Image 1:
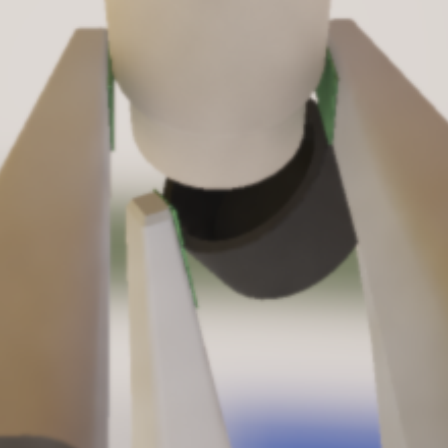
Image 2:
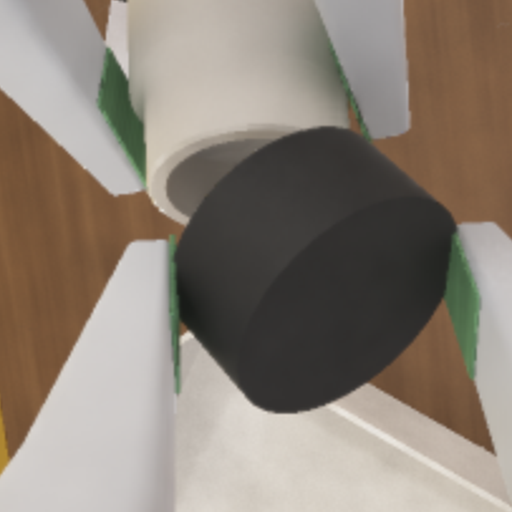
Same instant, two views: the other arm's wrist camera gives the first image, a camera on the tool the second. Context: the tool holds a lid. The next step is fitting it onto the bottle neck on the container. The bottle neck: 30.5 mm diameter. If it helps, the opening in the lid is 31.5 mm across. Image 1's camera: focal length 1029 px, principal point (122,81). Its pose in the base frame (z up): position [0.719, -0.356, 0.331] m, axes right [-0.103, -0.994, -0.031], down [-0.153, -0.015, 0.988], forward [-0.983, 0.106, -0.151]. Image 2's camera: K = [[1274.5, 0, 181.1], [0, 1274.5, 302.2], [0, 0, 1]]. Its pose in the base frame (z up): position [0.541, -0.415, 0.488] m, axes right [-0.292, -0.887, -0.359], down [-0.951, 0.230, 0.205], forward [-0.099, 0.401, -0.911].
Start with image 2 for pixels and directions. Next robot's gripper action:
Swing the lid's rear end 31° left and 15° away from the camera, pivoting on its leading end. Shift the lid 3.5 mm left and 2.8 mm away from the camera. Then push it straight on.
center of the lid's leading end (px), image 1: (240,166)
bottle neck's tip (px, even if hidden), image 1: (216,123)
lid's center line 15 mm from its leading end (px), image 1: (283,208)
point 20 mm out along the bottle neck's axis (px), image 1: (216,192)
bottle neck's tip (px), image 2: (250,186)
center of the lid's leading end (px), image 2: (278,236)
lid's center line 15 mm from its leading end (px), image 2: (342,300)
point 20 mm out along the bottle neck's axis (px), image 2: (258,308)
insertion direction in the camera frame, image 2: [-0.03, -0.89, 0.45]
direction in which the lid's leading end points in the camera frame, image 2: [-0.52, -0.61, 0.60]
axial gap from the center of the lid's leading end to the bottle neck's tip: 10.3 mm
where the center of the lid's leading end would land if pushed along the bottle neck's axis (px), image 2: (273,174)
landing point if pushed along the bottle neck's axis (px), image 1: (240,129)
